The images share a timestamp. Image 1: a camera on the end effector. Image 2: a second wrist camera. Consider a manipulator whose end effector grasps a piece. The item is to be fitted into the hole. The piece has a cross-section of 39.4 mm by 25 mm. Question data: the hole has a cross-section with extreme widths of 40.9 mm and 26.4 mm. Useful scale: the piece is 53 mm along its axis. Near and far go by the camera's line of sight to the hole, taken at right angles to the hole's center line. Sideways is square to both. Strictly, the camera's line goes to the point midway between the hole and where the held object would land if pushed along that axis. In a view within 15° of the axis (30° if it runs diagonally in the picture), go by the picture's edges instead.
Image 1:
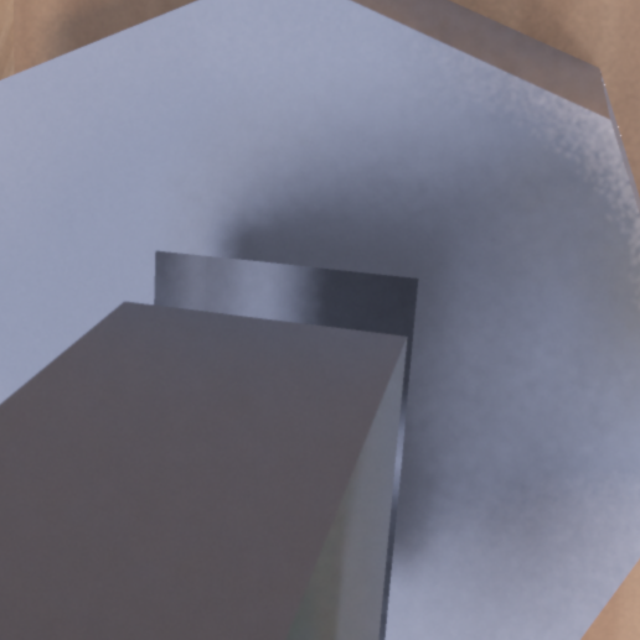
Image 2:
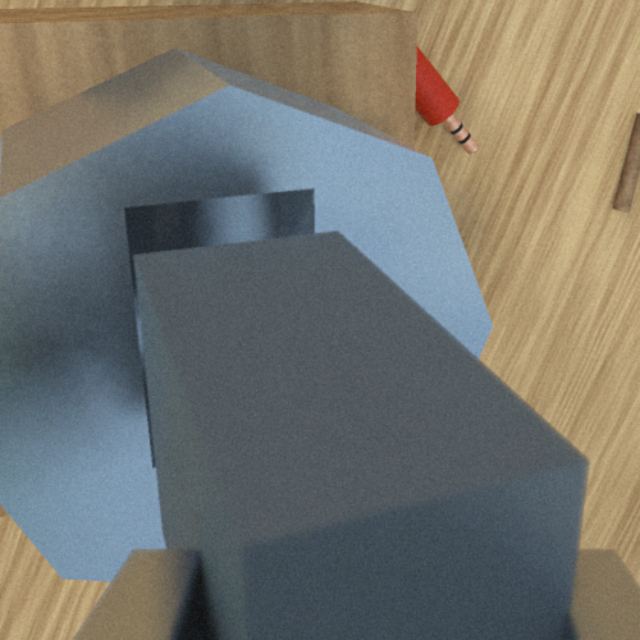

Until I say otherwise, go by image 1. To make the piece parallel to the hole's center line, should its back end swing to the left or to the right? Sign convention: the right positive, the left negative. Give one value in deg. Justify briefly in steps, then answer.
Leading end at (248, 522)
10 mm back along its center line: (219, 574)
If it were straight, that would be at (219, 574)
The difference has a component of 0.0 px to the left
At about 12.17 px/mm, that's 0.0 / 12.17 = 0.0 mm
Its back end leans asin(0.0 / 10) = 0° that way
Answer: 0
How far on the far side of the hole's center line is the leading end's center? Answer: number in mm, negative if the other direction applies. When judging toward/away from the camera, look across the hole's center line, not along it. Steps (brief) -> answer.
Image 1: leading end at (248, 522), hole at (270, 452)
Image 2: leading end at (247, 386), hole at (231, 331)
Let g be the gap along the axis, d the offset away from image 1's camera, and s the offset to the right in image 1
s ≈ 1.4 mm
In image 1 it looks 6.6 mm out along the axis: 0.45 g + 0.89 d - 0.01 s = 6.6
In image 2 it looks 7.2 mm out along the axis: 0.46 g - 0.62 d - 0.63 s = 7.2
Solving: g = 16.4 mm, d = -0.9 mm
Answer: -0.9
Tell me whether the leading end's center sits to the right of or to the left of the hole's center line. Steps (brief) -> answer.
Leading end at (248, 522), hole at (270, 452)
Gap along the axis ≈ 16.3 mm
Pushed straight in, it lands at (285, 452)
Its miss has a component of 13.5 px to the right
Scale that way ≈ 9.84 px/mm
Offset = 13.5 / 9.84 = 1.4 mm
Answer: right
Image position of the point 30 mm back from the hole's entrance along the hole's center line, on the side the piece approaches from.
(189, 594)
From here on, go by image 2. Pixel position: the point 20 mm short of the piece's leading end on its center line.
(292, 471)
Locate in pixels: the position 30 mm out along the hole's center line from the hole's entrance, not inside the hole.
(289, 436)
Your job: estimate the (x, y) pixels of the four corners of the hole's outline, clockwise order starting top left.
(124, 207), (314, 188), (319, 433), (152, 468)
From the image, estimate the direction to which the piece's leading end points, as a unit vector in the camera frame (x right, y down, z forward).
[-0.37, -0.35, 0.86]
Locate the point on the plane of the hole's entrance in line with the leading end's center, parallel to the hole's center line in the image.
(220, 334)
